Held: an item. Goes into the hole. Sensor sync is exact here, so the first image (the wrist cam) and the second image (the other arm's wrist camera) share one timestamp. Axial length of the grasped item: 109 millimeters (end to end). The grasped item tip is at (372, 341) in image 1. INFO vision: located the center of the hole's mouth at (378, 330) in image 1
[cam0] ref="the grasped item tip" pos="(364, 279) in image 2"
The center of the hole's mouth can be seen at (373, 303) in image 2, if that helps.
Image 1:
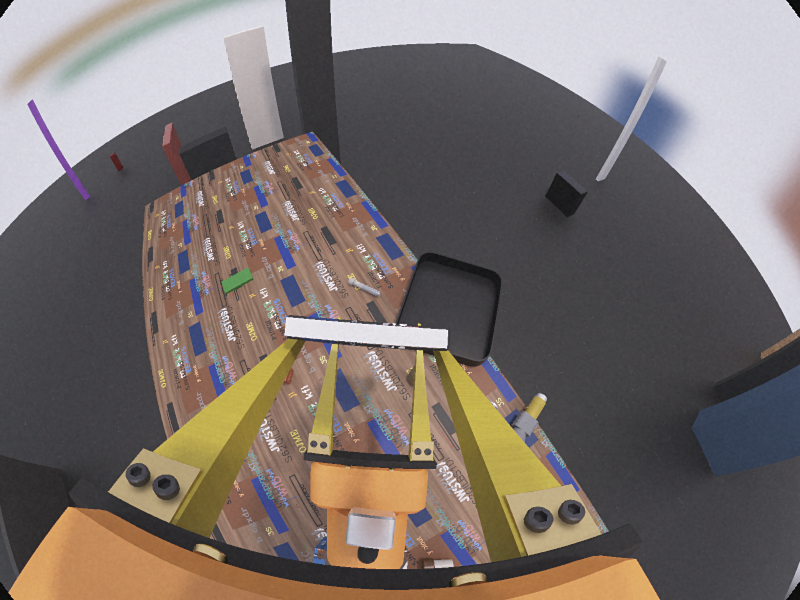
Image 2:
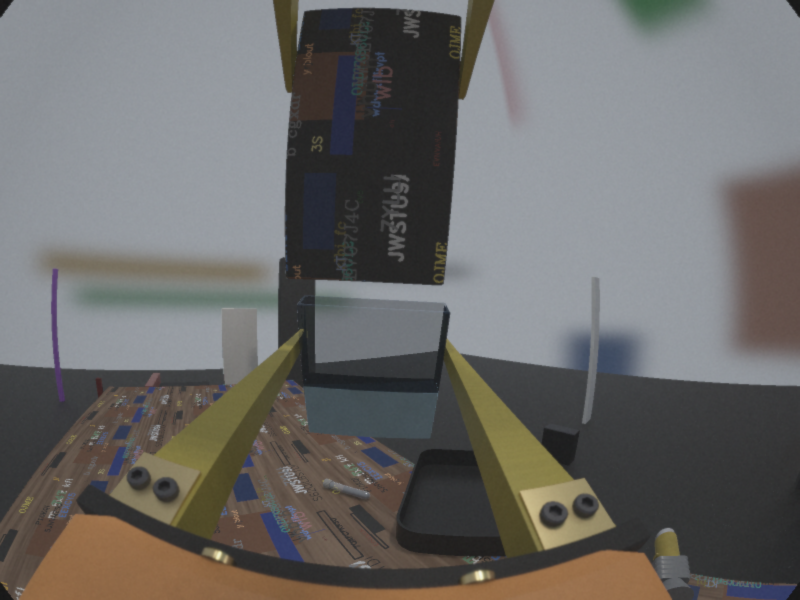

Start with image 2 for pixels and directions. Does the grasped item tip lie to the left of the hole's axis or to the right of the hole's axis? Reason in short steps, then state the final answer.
Tip at (364, 279), hole at (373, 303)
Gap along the axis ≈ 12.9 mm
Pushed straight in, it lands at (363, 310)
Its miss has a component of 10.3 px left
Scale that way ≈ 2.43 px/mm
Offset = 10.3 / 2.43 = 4.2 mm
Final answer: Left
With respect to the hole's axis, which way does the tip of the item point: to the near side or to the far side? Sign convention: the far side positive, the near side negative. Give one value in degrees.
0
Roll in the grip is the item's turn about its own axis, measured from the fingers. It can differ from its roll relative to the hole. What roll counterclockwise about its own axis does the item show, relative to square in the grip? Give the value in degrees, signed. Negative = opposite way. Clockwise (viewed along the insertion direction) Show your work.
Across its tip, its midline runs from (289, 276) to (441, 283)
Square in the fingers, that would run from (289, 276) to (441, 283)
So it's rolled about 0°
Final answer: 0
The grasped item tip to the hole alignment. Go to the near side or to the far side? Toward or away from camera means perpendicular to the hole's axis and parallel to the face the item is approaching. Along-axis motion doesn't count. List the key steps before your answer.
Tip at (364, 279), hole at (373, 303)
Gap along the axis ≈ 12.9 mm
Pushed straight in, it lands at (363, 310)
Its miss has a component of 7.2 px to the near side
Scale that way ≈ 0.87 px/mm
Offset = 7.2 / 0.87 = 8.3 mm
Final answer: Far side
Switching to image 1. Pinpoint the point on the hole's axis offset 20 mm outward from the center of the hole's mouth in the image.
(378, 329)
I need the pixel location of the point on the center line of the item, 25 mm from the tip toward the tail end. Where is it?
(371, 340)
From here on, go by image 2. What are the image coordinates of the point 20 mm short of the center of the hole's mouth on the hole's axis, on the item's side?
(375, 257)
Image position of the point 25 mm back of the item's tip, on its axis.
(366, 213)
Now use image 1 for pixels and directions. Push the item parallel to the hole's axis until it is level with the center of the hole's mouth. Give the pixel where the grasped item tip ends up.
(372, 341)
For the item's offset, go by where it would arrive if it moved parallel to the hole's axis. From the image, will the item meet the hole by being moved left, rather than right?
No
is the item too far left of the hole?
yes
